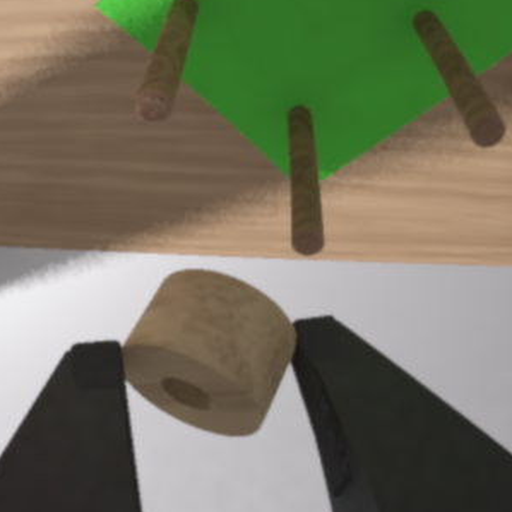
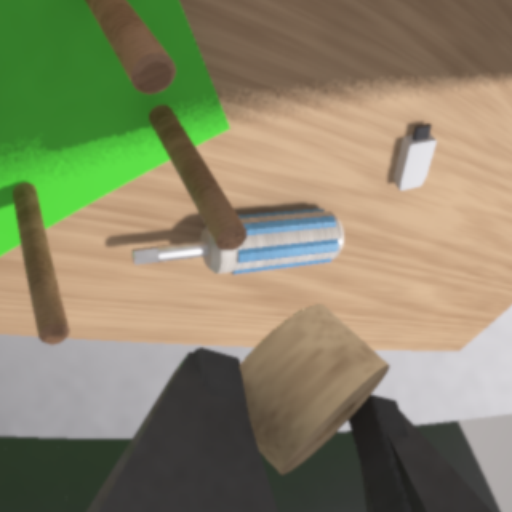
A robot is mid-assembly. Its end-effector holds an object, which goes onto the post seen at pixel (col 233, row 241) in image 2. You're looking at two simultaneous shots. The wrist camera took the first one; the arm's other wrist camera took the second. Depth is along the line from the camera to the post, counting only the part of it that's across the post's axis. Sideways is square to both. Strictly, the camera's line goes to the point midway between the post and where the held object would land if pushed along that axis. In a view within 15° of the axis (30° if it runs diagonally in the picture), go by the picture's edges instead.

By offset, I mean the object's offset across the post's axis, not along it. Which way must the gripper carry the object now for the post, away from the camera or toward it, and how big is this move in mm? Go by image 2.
Away from the camera, 22.3 mm.
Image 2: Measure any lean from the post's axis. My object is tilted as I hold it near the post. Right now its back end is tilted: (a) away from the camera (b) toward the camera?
a
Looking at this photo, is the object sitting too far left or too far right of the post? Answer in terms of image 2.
It's sitting too far left.
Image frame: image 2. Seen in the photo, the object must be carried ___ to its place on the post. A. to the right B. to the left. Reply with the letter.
A
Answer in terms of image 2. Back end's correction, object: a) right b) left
b
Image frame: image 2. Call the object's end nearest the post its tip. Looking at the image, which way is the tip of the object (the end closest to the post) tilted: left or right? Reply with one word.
left
